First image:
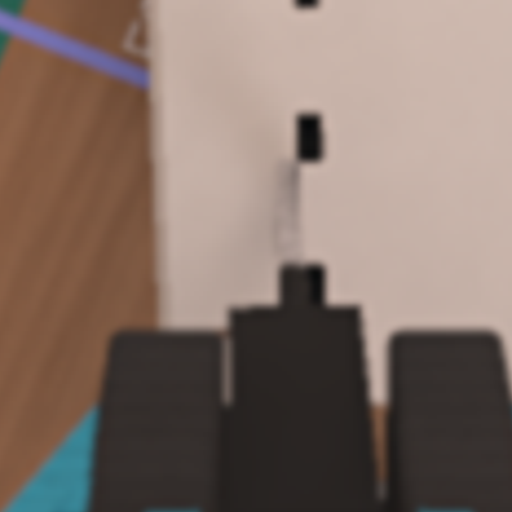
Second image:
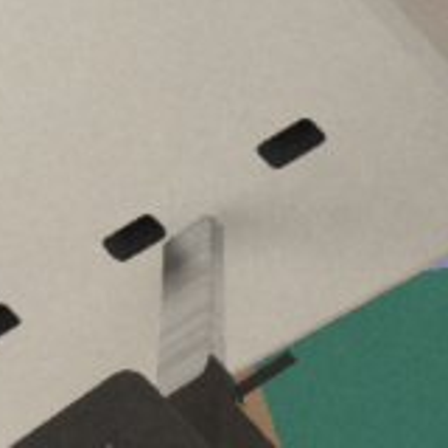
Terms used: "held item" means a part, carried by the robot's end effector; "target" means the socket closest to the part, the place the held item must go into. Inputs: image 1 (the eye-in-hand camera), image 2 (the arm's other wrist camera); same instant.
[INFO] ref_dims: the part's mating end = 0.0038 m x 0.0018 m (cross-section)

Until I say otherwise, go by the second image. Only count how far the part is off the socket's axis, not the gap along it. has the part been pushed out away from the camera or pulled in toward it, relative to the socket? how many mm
pulled in toward the camera, 1 mm
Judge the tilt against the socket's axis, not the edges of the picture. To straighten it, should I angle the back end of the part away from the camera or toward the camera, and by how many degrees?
Away from the camera, 8 degrees
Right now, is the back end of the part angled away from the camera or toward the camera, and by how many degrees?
Toward the camera, 8 degrees
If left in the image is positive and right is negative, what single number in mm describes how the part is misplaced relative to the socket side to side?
-3 mm
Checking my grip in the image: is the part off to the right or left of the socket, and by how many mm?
Right, 3 mm
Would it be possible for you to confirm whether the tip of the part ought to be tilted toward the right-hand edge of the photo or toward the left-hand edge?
It ought to be tilted toward the right-hand edge.
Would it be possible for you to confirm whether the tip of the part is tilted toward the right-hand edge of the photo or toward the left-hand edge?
It is tilted toward the left-hand edge.
